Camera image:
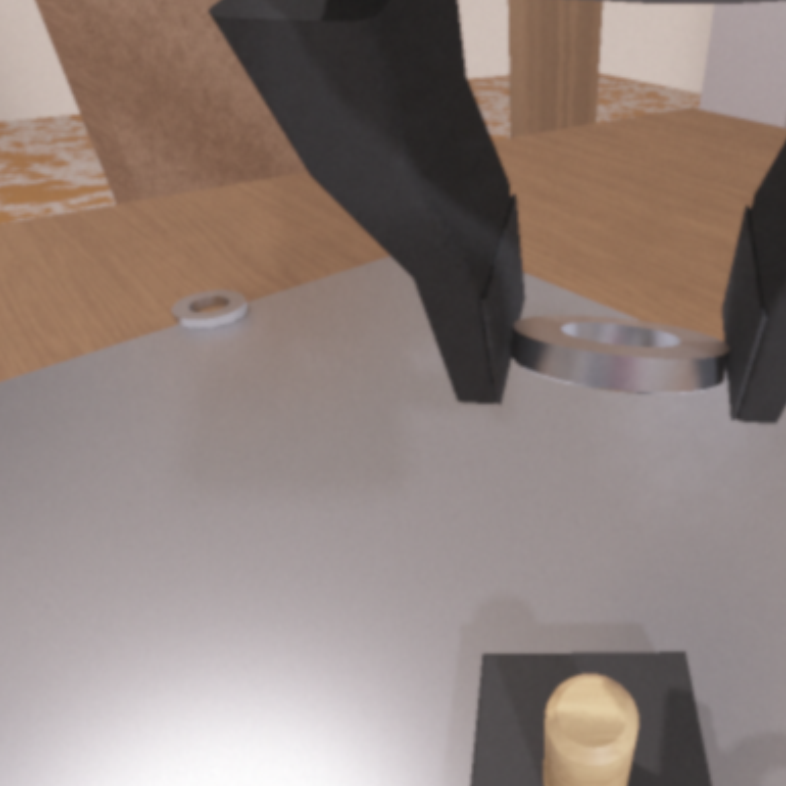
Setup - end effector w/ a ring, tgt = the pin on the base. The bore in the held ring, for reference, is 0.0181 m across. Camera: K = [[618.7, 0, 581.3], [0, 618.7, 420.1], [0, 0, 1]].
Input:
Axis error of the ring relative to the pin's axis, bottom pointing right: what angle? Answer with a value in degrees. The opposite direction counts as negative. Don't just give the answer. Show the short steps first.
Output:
Bottom at [617, 364]
10 mm back along its center line: [625, 298]
If it were straight, that would be at [623, 305]
The difference has a component of 1.1 px right
At about 6.89 px/mm, that's 1.1 / 6.89 = 0.2 mm
Its top leans asin(0.2 / 10) = 1° that way, so its bottom points left
Answer: -1
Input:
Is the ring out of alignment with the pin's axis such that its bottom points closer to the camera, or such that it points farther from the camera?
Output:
closer
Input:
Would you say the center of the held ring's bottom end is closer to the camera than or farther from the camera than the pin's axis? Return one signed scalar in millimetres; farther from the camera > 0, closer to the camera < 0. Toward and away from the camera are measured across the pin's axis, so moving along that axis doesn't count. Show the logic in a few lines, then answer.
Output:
Bottom at [617, 364], pin at [592, 711]
Gap along the axis ≈ 55.2 mm
Pushed straight on, it lands at [595, 593]
Its miss has a component of 117.1 px farther from the camera
Scale that way ≈ 4.69 px/mm
Offset = 117.1 / 4.69 = 25.0 mm
Answer: 25.0
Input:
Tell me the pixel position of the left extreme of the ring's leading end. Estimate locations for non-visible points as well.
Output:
[513, 353]
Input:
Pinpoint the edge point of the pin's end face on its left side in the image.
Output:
[557, 707]
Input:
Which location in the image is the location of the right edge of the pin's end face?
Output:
[627, 716]
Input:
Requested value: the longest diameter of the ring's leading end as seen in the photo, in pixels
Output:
214 px
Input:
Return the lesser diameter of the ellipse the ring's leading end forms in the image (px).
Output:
47 px
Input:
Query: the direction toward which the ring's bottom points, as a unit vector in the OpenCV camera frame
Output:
[-0.10, 0.95, 0.31]
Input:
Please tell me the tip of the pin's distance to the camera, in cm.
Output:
11.9 cm
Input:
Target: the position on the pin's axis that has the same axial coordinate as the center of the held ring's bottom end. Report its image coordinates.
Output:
[619, 474]
